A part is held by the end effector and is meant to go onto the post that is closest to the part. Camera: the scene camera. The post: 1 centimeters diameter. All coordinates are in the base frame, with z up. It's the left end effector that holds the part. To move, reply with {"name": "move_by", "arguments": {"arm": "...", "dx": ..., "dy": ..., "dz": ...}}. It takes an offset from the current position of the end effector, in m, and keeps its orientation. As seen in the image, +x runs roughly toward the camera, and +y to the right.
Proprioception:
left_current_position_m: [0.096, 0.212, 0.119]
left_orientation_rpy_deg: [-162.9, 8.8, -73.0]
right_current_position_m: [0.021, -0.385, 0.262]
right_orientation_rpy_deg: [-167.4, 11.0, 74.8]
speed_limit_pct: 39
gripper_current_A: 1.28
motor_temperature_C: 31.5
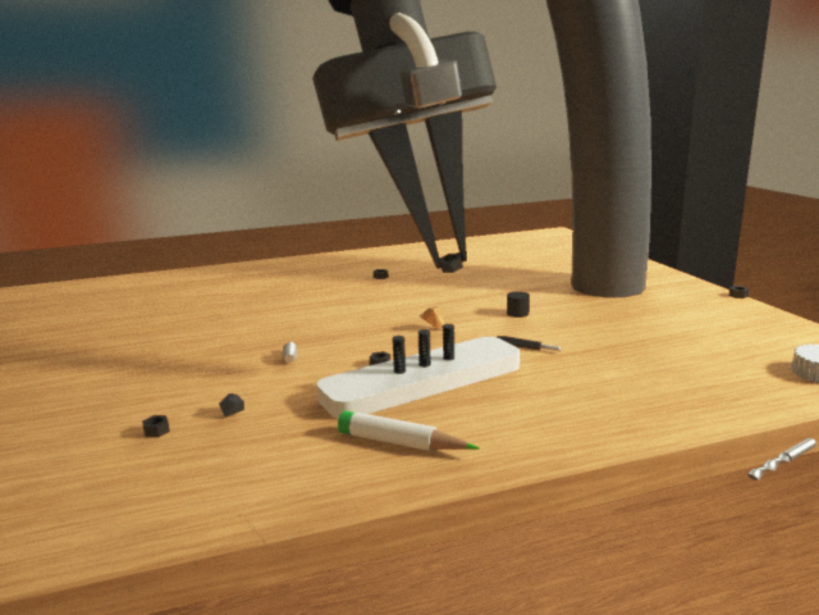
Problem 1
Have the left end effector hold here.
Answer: {"name": "move_by", "arguments": {"arm": "left", "dx": 0.000, "dy": 0.000, "dz": 0.000}}
